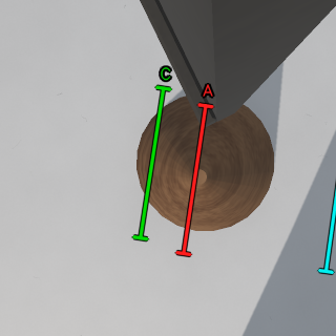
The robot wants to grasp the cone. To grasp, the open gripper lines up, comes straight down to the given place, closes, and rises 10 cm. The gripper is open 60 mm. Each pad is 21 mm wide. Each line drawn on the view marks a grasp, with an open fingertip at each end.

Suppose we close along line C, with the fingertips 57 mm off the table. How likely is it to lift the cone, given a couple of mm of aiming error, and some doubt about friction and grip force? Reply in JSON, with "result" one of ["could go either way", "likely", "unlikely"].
{"result": "unlikely"}
